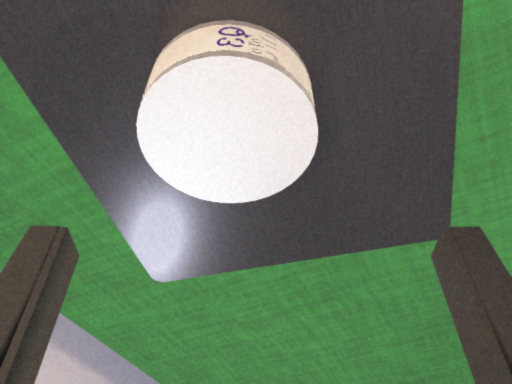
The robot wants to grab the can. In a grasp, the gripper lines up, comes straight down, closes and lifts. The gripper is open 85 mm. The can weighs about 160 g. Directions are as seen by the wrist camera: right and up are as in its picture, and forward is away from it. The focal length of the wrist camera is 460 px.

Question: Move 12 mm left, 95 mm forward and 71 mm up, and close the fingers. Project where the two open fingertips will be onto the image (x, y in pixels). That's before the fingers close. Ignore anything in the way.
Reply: (132, 56) and (324, 56)

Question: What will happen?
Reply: It slips out as the fingers close.

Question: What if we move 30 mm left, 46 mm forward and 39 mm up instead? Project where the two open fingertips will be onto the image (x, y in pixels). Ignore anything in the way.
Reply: (38, 108) and (292, 109)

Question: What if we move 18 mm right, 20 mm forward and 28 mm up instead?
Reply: (167, 134) and (471, 134)

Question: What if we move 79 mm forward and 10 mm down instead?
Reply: (151, 244) and (359, 244)

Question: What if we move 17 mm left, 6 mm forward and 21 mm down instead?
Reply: (15, 323) and (358, 324)

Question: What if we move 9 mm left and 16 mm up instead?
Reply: (37, 170) and (398, 171)
